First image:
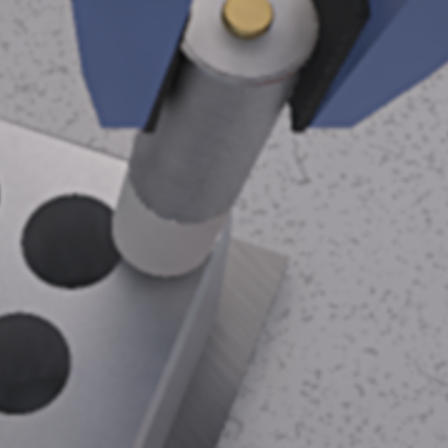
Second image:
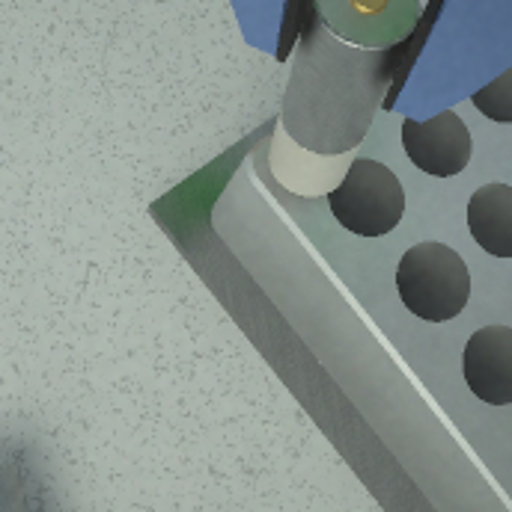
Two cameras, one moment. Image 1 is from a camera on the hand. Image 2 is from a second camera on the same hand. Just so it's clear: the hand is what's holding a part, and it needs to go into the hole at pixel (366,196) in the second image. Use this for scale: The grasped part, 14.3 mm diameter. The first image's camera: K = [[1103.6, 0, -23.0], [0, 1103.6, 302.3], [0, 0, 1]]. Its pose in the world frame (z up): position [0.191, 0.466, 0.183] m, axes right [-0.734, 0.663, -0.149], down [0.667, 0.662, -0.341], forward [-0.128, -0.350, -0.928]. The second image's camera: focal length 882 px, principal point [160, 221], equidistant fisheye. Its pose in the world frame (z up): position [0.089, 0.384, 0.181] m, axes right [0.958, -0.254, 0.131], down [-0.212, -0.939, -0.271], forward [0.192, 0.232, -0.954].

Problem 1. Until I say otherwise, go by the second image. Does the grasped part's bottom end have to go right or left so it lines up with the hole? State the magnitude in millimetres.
11 mm right
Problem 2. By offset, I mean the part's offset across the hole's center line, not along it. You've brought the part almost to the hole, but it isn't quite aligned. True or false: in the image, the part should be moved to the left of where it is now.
False
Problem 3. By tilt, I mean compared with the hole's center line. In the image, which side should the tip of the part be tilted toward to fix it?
Left
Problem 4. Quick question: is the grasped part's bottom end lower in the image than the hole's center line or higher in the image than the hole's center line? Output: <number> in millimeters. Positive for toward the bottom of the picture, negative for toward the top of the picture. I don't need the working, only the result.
-6
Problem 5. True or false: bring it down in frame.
True
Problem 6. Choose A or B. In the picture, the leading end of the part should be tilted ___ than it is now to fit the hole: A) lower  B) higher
B
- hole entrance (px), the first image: [72, 240]
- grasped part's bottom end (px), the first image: [163, 229]
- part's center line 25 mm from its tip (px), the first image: [196, 143]
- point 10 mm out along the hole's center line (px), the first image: [67, 211]
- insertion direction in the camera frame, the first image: [0.15, 0.34, 0.93]
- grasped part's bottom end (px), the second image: [308, 160]
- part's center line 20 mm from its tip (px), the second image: [327, 108]
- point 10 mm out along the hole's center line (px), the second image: [387, 179]
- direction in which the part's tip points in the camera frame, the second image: [0.00, 0.34, 0.94]
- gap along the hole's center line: 2 mm
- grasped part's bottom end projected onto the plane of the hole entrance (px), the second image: [305, 163]
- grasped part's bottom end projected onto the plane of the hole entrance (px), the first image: [163, 234]
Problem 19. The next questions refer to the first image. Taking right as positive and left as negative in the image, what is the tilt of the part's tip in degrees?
-9°
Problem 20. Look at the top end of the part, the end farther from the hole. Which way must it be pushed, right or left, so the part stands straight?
Left
